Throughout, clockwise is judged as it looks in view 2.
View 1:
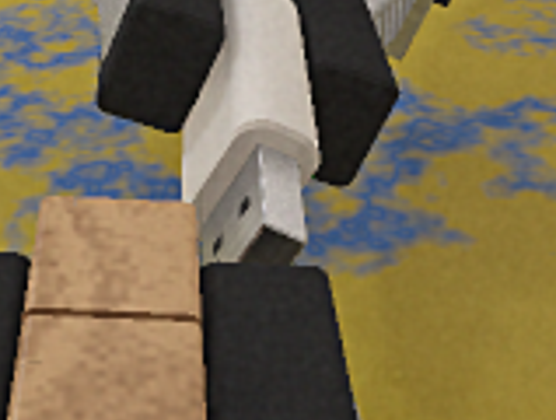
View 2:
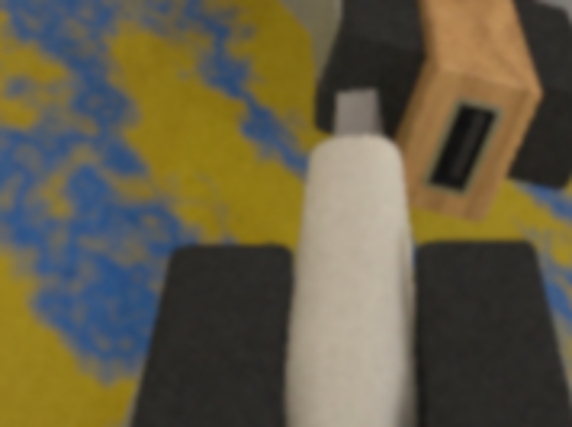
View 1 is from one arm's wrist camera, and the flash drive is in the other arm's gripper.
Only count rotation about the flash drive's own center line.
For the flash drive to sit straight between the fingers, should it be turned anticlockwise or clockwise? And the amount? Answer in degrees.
6 degrees clockwise
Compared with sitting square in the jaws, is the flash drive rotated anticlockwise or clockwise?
Anticlockwise
